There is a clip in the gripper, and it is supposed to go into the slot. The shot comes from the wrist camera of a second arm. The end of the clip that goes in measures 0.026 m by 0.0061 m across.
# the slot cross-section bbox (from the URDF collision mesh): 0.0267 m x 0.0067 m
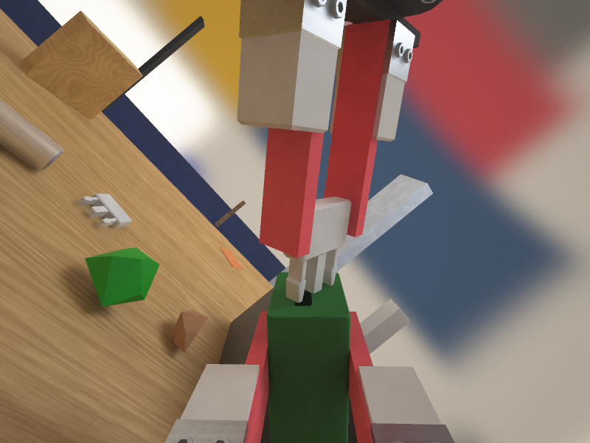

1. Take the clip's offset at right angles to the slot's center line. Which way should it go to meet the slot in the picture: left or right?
Left
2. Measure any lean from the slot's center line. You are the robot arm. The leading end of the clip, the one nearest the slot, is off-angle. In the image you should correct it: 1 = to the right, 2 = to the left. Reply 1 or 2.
1
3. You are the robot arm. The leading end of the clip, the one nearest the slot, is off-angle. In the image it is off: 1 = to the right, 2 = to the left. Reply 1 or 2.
2
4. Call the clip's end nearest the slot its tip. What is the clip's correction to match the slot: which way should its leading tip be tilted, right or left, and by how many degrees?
Right, 6.8 degrees
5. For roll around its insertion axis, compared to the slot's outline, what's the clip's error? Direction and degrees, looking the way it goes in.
Clockwise 37.3°
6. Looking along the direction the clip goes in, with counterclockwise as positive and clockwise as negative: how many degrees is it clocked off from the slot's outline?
-37.3°
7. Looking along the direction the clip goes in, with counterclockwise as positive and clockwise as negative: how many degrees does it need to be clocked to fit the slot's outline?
37.3°
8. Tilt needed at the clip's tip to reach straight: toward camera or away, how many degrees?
Toward, 4.2°
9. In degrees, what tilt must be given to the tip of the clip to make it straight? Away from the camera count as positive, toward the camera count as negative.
-4.2°
